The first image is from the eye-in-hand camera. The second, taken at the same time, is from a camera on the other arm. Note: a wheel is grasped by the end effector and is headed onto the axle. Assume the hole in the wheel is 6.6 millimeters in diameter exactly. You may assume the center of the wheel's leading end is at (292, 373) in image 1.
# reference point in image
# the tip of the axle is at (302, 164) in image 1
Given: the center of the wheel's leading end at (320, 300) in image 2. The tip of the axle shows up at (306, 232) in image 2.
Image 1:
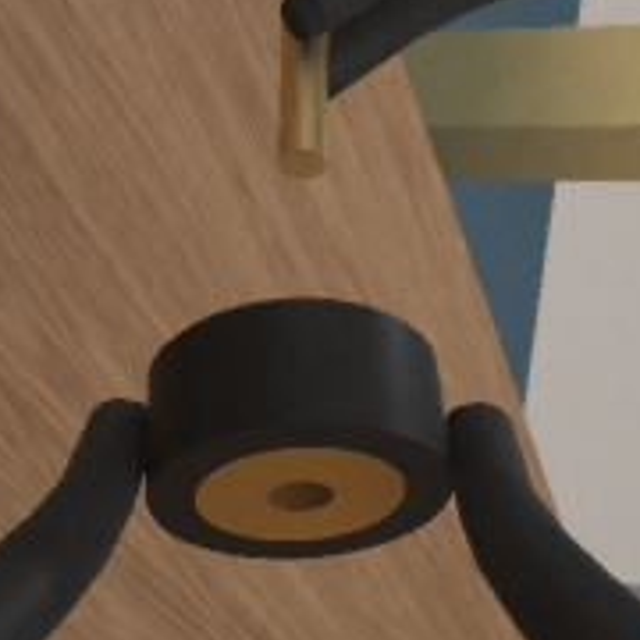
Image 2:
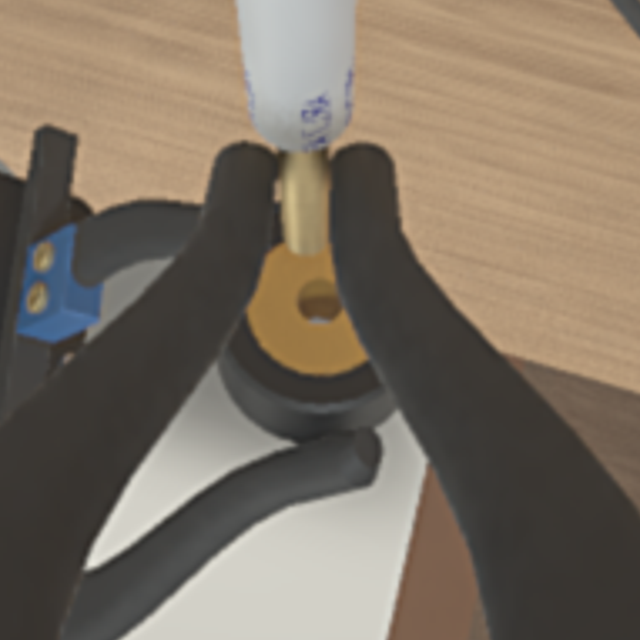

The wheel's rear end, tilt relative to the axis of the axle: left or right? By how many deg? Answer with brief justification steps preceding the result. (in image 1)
Leading end at (292, 373)
10 mm back along its center line: (298, 461)
If it were straight, that would be at (290, 463)
The difference has a component of 7.6 px right
At about 10.07 px/mm, that's 7.6 / 10.07 = 0.8 mm
Its rear end leans asin(0.8 / 10) = 5° that way, so its leading end points left
So: 5° right
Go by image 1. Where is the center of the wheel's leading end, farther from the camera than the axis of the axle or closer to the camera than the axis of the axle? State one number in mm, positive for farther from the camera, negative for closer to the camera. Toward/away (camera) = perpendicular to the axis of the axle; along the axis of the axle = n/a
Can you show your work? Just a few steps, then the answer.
Image 1: leading end at (292, 373), axle at (302, 164)
Image 2: leading end at (320, 300), axle at (306, 232)
Let g be the gap along the axis, d the offset away from image 1's camera, and s the offset to the right in image 1
s ≈ -0.6 mm
In image 1 it looks 21.7 mm out along the axis: 0.81 g + 0.59 d = 21.7
In image 2 it looks 1.5 mm across the axis (right is positive): 1.0 d - 0.03 s = 1.5
Solving: g = 25.7 mm, d = 1.5 mm
So: 1.5
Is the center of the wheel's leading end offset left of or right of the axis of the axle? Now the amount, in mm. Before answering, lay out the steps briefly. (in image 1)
Leading end at (292, 373), axle at (302, 164)
Gap along the axis ≈ 25.9 mm
Pushed straight on, it lands at (296, 171)
Its miss has a component of 5.3 px left
Scale that way ≈ 8.72 px/mm
Offset = 5.3 / 8.72 = 0.6 mm
So: 0.6 mm left
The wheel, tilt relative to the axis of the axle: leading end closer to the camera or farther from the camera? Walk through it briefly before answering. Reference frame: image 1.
If it were straight, the wheel would be seen about 62° from end-on
It's seen about 60° from end-on
Its rear end leans 62 - 60 = 2° closer to the camera, so its leading end points farther from the camera
So: farther
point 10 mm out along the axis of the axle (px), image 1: (300, 237)
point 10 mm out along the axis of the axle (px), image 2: (308, 263)
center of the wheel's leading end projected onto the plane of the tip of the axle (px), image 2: (318, 227)
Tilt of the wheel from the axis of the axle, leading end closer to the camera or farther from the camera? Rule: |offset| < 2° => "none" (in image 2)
farther
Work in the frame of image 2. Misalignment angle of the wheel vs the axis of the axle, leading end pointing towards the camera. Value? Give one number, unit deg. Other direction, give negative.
-4
